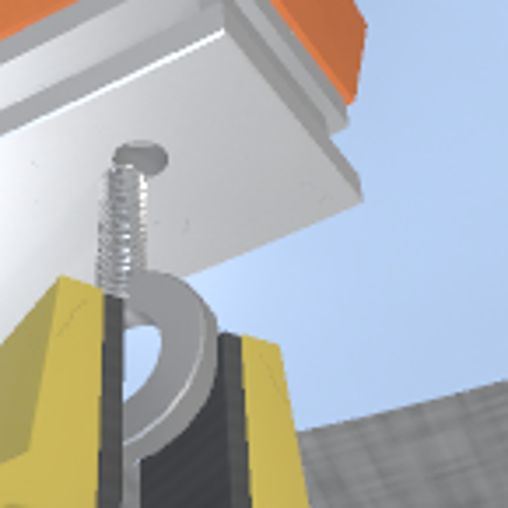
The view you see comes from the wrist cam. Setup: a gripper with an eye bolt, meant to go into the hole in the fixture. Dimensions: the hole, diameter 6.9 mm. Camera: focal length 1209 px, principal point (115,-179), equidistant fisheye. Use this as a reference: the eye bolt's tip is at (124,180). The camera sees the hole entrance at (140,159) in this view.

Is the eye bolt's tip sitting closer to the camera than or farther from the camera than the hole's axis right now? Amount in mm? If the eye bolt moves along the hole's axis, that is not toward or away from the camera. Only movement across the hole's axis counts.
Farther, 4 mm
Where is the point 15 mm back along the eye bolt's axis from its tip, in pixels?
(121,272)
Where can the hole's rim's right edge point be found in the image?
(168,159)
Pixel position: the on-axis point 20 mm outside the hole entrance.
(140,285)
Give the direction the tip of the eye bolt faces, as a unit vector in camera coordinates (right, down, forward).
[0.02, -0.49, 0.87]
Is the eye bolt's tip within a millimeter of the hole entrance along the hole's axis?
Yes
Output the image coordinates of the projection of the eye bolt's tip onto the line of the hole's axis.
(140,160)
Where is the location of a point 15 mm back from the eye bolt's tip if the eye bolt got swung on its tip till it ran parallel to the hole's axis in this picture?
(122,272)
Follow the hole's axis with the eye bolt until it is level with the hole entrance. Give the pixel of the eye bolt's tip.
(124,179)
